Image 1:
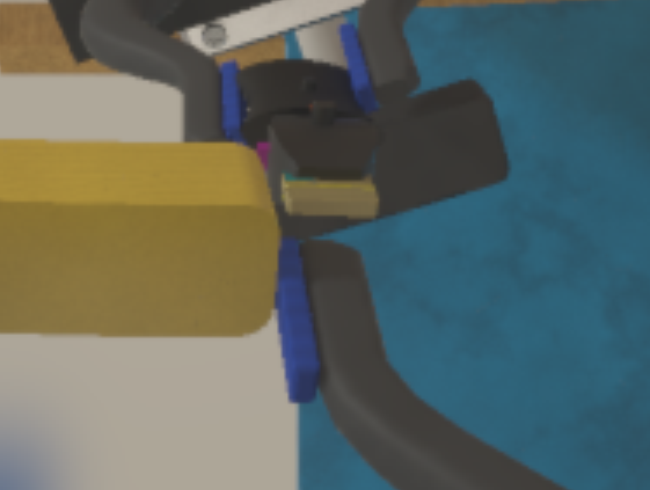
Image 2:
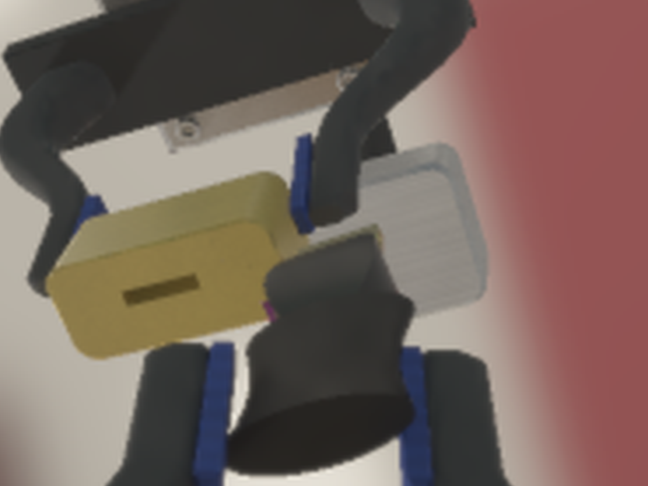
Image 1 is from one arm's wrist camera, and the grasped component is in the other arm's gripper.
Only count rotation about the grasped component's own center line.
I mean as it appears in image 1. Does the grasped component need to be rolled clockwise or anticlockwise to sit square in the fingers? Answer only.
anticlockwise
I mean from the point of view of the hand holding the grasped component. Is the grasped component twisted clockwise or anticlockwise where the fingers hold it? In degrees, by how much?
anticlockwise, 23.5°
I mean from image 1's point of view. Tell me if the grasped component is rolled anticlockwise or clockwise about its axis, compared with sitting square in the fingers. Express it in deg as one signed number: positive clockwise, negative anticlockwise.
23.5
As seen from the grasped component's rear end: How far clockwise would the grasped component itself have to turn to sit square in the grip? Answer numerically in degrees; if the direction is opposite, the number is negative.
23.5
